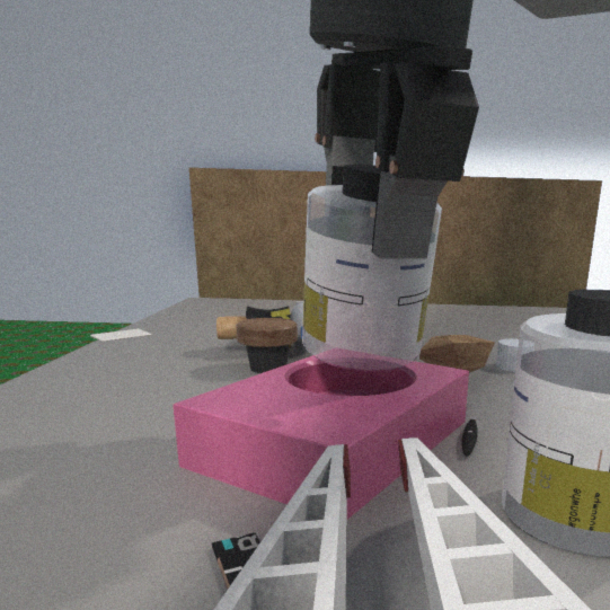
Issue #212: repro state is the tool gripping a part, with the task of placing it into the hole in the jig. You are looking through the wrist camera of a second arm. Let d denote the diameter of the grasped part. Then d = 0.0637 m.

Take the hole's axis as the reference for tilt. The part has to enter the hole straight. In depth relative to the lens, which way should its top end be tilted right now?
Away from the lens
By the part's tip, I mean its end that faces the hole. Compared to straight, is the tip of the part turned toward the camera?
No
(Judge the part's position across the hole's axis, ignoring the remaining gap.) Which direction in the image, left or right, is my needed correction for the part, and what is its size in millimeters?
Left, 5 mm
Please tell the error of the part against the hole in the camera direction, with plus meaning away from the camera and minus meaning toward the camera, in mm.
+5 mm
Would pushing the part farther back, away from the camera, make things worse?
Yes
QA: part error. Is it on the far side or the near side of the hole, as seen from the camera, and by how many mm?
Far side, 5 mm
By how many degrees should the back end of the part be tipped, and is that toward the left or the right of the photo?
4°, toward the left.
